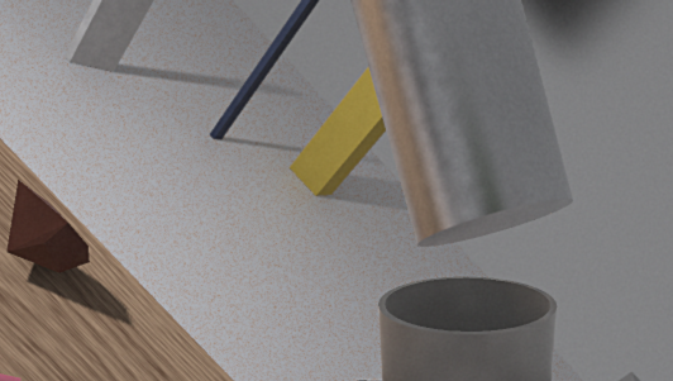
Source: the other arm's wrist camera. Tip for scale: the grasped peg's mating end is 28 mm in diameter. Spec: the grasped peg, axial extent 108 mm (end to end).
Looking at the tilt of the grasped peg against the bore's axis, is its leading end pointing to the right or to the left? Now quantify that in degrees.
Right, 16°
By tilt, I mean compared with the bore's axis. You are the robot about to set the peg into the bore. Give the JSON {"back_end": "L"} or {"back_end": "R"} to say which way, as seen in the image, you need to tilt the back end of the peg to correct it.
{"back_end": "R"}
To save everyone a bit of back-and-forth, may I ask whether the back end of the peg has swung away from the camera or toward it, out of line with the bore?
Away
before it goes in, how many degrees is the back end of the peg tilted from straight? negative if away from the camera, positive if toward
-17°
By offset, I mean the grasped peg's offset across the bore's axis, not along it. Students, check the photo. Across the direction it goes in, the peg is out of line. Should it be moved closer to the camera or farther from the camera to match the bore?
Farther
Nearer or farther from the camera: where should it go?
farther
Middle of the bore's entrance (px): (467, 300)
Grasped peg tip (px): (494, 224)
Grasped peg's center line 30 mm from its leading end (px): (449, 56)
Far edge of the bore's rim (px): (469, 278)
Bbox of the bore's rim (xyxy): [384, 278, 550, 331]
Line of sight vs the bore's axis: 71°
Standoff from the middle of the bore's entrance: 0.016 m
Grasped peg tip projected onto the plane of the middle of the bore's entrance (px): (491, 308)
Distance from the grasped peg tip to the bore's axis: 0.007 m
